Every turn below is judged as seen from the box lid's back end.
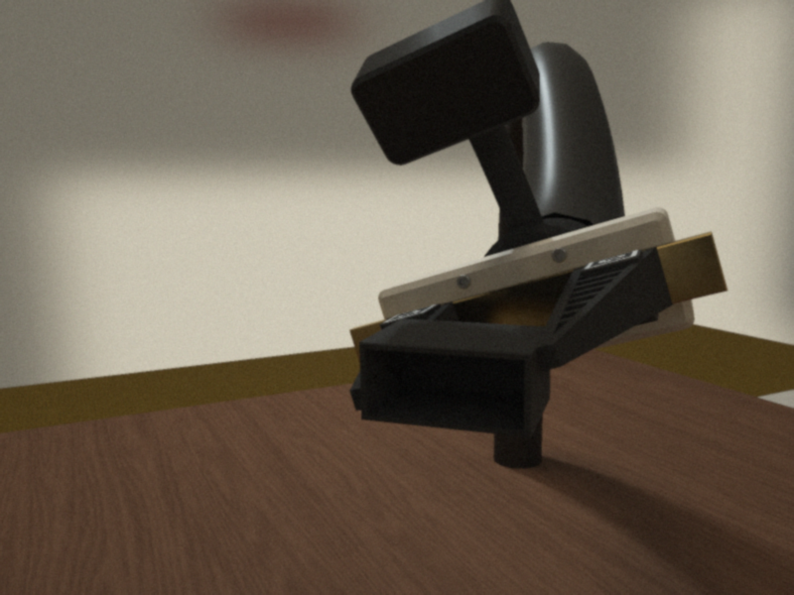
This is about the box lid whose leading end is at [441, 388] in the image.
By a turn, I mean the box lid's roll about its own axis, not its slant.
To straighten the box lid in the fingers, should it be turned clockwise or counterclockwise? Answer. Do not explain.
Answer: clockwise
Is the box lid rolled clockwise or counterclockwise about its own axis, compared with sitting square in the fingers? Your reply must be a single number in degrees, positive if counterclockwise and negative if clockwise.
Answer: 17
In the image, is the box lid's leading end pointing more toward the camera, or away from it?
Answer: toward
